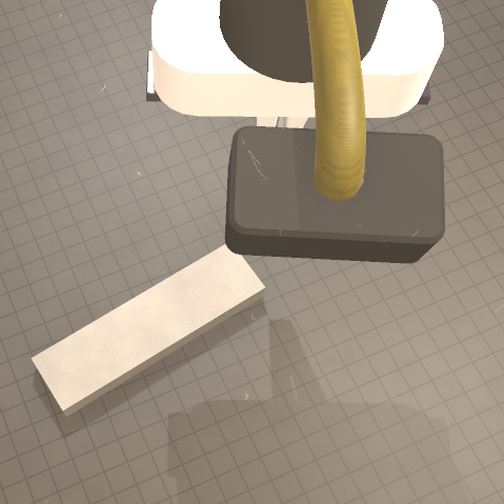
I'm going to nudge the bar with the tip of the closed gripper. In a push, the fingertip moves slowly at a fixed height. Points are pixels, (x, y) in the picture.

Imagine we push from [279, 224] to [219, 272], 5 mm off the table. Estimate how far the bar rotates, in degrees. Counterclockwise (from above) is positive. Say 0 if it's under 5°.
0
